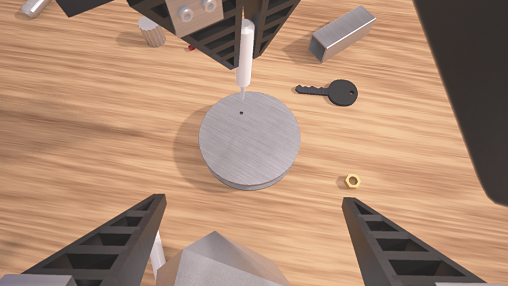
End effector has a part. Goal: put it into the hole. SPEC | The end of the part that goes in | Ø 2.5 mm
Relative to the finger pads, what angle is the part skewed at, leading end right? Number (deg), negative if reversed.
-1
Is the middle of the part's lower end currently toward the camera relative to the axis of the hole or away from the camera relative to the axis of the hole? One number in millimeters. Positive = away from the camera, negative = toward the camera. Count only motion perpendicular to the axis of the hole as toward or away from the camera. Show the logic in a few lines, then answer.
Leading end at [242, 100], hole at [241, 113]
Gap along the axis ≈ 24.1 mm
Pushed straight in, it lands at [243, 117]
Its miss has a component of 4.6 px toward the camera
Scale that way ≈ 1.21 px/mm
Offset = 4.6 / 1.21 = 3.8 mm
Answer: -3.8
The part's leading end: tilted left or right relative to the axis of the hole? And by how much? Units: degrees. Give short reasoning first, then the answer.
Leading end at [242, 100]
50 mm back along its center line: [244, 49]
If it were straight, that would be at [239, 47]
The difference has a component of 4.5 px right
At about 2.07 px/mm, that's 4.5 / 2.07 = 2.2 mm
Its top leans asin(2.2 / 50) = 3° that way, so its leading end points left
Answer: left, 3°
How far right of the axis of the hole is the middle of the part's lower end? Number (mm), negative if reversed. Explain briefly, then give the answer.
Leading end at [242, 100], hole at [241, 113]
Gap along the axis ≈ 24.1 mm
Pushed straight in, it lands at [243, 117]
Its miss has a component of 1.5 px right
Scale that way ≈ 1.36 px/mm
Offset = 1.5 / 1.36 = 1.1 mm
Answer: 1.1
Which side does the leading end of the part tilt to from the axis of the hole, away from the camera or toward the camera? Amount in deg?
away, 2°
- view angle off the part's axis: 29°
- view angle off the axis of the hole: 28°
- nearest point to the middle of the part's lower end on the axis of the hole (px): [240, 95]
